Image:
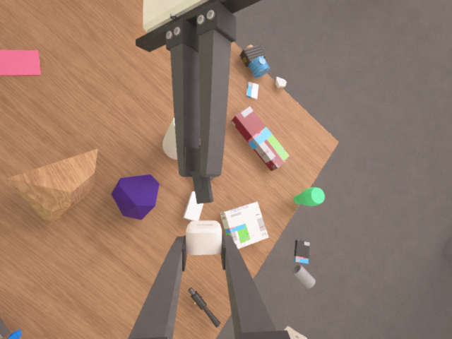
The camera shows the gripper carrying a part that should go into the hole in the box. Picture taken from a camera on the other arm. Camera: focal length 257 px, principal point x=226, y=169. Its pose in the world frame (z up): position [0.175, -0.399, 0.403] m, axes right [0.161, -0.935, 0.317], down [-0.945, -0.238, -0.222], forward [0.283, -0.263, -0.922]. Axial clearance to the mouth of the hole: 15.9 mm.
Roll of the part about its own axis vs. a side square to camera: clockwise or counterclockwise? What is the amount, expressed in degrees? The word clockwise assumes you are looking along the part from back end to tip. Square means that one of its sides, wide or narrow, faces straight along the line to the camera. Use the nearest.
Can't tell exactly from this view: somewhere between 32° clockwise and 2° clockwise. I'd look again from closer, or from another side.

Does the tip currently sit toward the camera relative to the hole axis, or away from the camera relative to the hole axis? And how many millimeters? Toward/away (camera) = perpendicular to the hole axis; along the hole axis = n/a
Hard to tell from this view: somewhere between 13.0 mm toward and 2.0 mm away. I'd look again from closer, or from another side.

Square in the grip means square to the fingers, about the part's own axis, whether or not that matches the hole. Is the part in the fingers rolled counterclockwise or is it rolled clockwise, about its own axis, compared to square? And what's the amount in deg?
Can't tell exactly from this view: probably between 8° clockwise and 23° counterclockwise. I'd look again from closer, or from another side.

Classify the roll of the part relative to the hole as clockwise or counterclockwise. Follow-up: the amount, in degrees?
Unclear from this view: probably between 36° clockwise and 5° clockwise. A closer look or another angle would help.

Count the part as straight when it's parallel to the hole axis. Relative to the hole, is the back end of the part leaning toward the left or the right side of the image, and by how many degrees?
Toward the left side, 9 degrees

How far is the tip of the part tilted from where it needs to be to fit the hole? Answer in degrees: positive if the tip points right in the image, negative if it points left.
+9°

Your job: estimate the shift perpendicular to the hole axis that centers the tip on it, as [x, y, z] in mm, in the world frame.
[1.2, -0.6, -4.6]

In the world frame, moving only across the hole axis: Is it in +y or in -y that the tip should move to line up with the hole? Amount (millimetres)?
-y, 0.6 mm

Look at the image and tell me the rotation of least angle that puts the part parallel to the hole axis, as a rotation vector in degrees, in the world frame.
[2, -2, -9]

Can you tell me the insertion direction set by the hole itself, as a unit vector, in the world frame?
[-0.95, -0.24, -0.21]

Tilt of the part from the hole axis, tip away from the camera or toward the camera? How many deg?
0°

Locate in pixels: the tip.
x=205, y=202

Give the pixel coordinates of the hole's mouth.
x=204, y=224

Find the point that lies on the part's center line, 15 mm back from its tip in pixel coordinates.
x=201, y=181

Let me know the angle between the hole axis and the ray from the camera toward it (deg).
79°

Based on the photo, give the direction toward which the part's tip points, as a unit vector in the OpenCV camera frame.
[0.16, 0.99, 0.00]

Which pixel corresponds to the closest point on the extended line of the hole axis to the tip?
x=204, y=202

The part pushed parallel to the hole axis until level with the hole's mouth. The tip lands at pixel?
x=205, y=226
